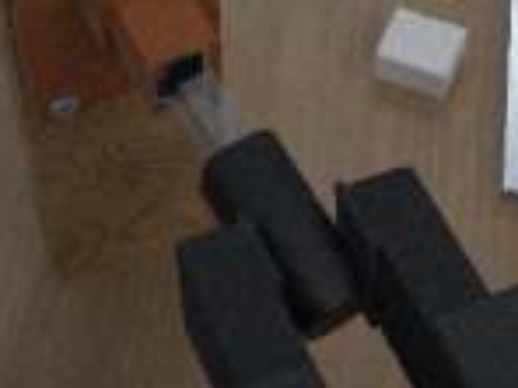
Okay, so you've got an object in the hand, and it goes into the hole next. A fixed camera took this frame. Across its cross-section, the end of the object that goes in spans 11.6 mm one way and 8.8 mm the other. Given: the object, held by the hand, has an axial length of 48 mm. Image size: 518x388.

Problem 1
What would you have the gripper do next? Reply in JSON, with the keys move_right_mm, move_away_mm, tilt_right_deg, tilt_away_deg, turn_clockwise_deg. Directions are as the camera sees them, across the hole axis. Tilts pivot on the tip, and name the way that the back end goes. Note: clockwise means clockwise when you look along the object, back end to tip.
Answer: {"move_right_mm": 0.2, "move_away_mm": -0.7, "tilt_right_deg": -2, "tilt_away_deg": -11, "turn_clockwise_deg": -2}

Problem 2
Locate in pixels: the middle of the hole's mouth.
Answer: (185, 78)

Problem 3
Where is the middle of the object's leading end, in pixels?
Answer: (192, 92)

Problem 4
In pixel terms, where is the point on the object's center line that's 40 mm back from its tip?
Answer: (311, 278)

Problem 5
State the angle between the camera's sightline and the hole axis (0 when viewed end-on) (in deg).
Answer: 56°

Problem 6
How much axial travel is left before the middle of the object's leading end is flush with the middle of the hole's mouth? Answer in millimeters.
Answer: 3 mm

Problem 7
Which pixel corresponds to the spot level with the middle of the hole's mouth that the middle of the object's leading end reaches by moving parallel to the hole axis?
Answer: (186, 81)

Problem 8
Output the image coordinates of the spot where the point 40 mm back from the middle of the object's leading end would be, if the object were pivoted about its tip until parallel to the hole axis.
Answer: (293, 268)

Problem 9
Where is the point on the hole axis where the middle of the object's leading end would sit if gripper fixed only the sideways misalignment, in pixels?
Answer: (191, 89)

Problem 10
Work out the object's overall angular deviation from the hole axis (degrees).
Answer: 12°
